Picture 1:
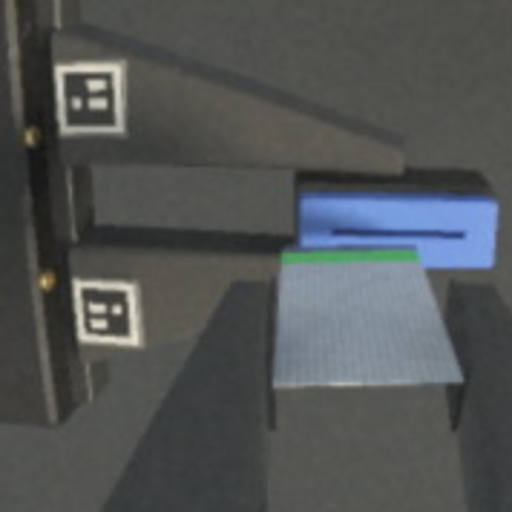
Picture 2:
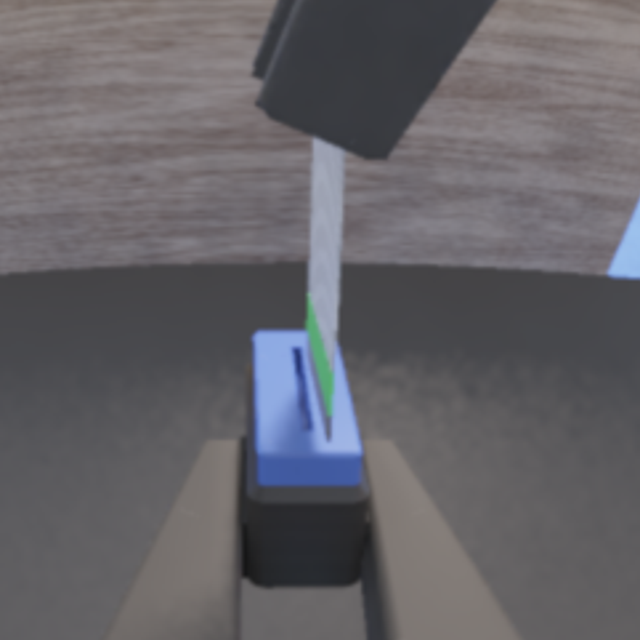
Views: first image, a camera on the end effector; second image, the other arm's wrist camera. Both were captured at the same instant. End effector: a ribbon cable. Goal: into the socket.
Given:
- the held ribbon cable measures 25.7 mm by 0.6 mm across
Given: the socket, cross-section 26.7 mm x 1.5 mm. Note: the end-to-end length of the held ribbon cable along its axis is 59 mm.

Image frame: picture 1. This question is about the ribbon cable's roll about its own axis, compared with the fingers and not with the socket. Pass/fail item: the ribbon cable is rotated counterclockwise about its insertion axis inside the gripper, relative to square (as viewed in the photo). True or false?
True
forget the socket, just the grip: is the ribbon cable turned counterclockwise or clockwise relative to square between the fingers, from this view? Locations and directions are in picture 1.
counterclockwise
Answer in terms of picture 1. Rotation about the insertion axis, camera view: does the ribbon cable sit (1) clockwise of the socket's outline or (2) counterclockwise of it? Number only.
2
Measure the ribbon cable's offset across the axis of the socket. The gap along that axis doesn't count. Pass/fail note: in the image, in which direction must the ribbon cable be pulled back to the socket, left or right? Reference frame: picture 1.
Right
